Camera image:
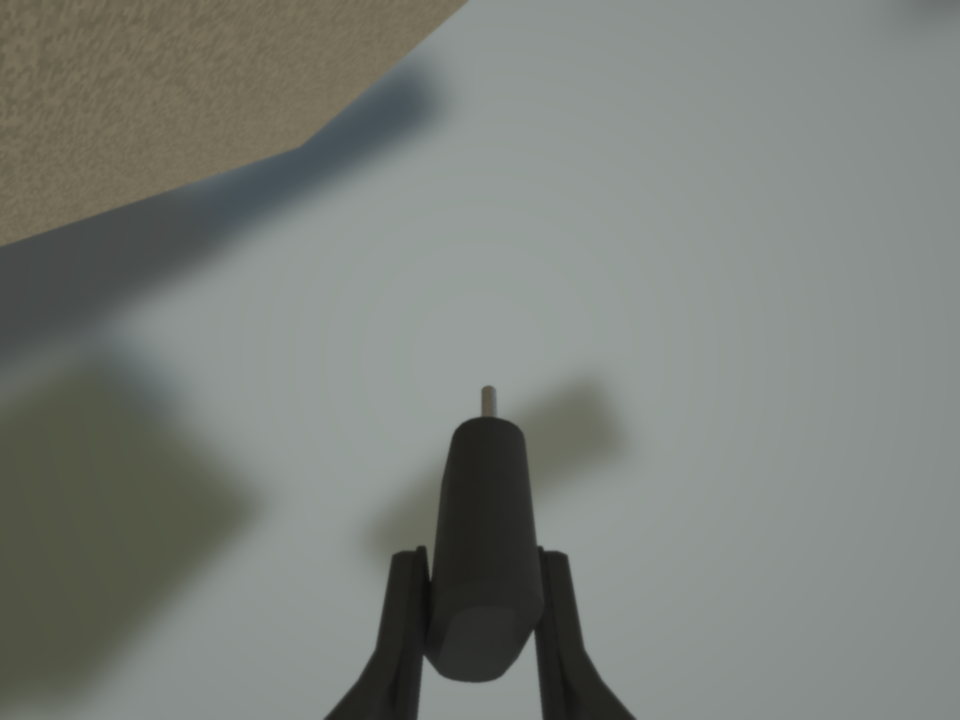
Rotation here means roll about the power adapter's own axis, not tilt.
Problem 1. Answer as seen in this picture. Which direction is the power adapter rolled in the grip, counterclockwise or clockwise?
Clockwise

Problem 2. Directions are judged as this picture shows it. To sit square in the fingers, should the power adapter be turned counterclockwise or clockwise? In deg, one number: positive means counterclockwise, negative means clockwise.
12

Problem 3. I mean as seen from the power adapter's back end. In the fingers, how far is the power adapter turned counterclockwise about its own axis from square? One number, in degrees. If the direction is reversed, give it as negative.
-12
